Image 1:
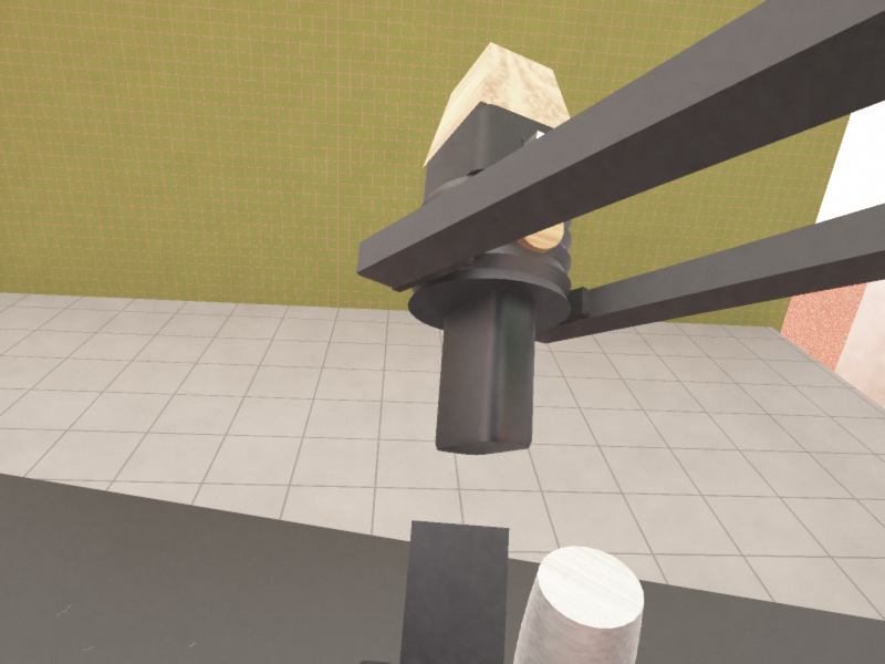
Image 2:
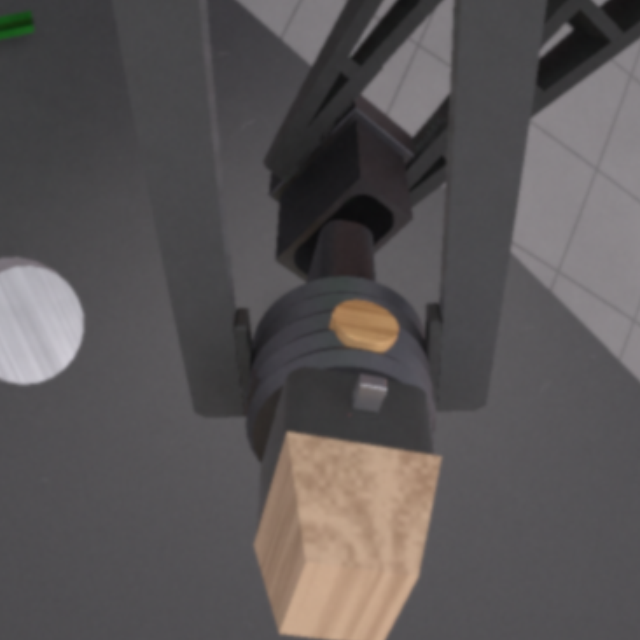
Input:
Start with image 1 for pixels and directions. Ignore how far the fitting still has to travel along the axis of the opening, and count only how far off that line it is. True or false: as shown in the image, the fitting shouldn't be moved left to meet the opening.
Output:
False

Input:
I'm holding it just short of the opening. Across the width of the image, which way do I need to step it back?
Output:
To the left.
